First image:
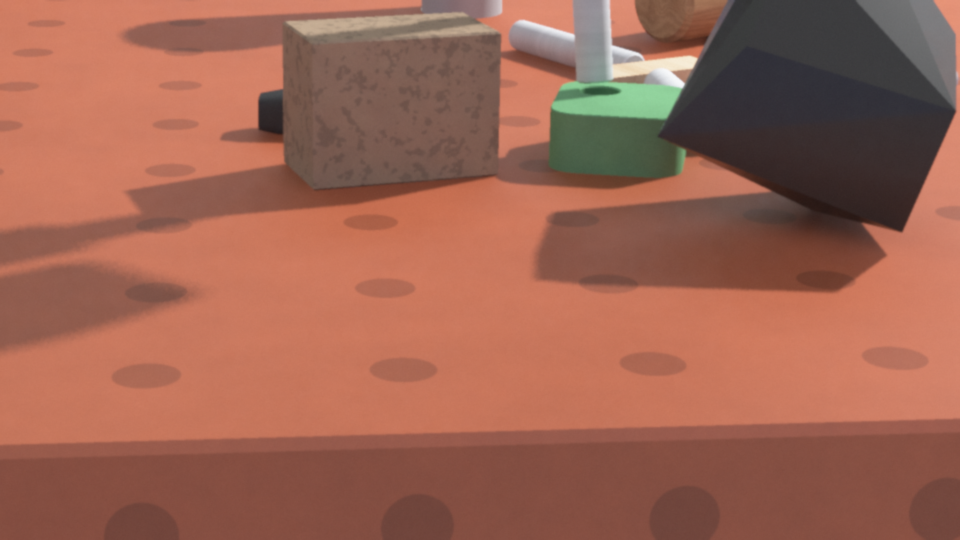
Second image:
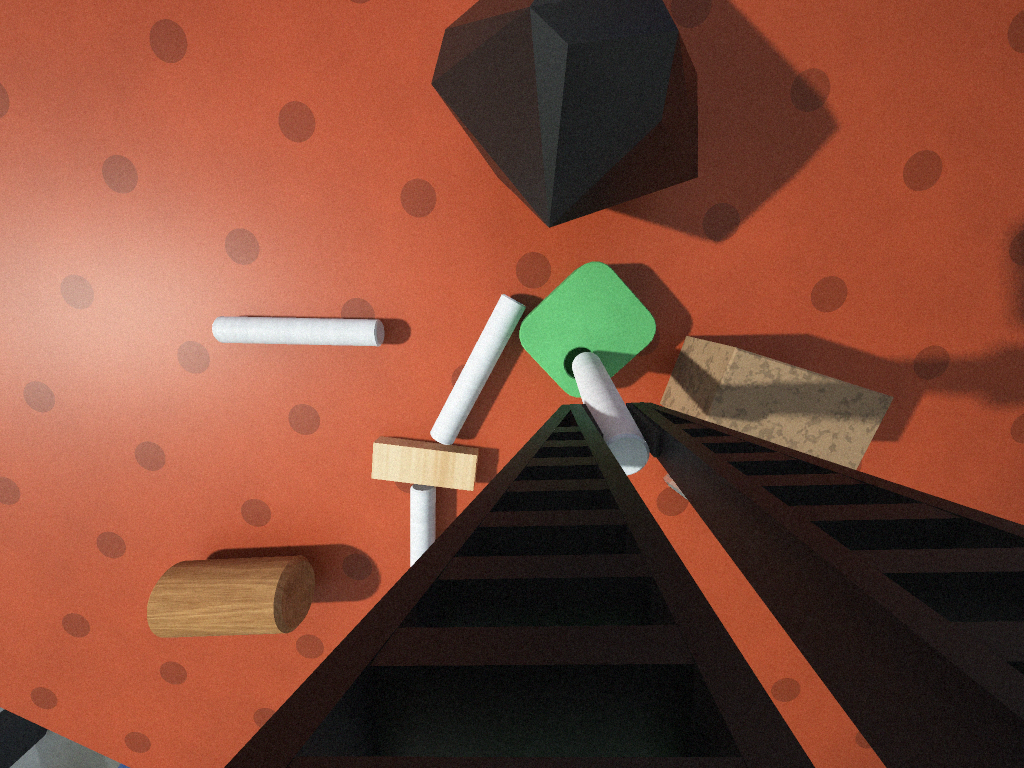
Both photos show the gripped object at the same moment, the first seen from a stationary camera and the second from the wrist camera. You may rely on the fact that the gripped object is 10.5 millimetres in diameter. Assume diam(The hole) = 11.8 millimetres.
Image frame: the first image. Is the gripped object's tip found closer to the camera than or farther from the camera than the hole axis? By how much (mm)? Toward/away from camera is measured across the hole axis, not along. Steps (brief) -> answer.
Tip at (595, 81), hole at (599, 90)
Gap along the axis ≈ 2.6 mm
Pushed straight in, it lands at (594, 90)
Its miss has a component of 0.7 px closer to the camera
Scale that way ≈ 0.79 px/mm
Offset = 0.7 / 0.79 = 0.9 mm
Final answer: Closer, 0.9 mm

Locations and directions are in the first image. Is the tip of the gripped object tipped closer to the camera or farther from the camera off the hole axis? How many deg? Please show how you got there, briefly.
If it were straight, the gripped object would be seen about 77° from end-on
It's seen about 84° from end-on
Its rear end leans 84 - 77 = 7° farther from the camera, so its tip points closer to the camera
Final answer: Closer, 7°

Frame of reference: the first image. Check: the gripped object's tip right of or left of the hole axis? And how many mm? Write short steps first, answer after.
Tip at (595, 81), hole at (599, 90)
Gap along the axis ≈ 2.6 mm
Pushed straight in, it lands at (594, 90)
Its miss has a component of 4.8 px left
Scale that way ≈ 3.5 px/mm
Offset = 4.8 / 3.5 = 1.4 mm
Final answer: Left, 1.4 mm
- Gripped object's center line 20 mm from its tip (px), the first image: (591, 11)
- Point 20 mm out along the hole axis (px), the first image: (602, 21)
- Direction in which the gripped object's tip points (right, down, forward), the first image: [0.06, 0.98, 0.19]
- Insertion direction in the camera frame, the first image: [-0.02, 0.95, 0.31]
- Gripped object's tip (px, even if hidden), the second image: (586, 365)
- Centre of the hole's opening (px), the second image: (580, 363)
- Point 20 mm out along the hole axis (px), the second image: (589, 373)
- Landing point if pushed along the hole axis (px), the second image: (585, 364)

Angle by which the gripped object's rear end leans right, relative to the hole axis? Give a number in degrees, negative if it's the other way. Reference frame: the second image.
-1

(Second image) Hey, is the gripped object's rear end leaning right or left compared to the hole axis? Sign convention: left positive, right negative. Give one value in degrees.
1
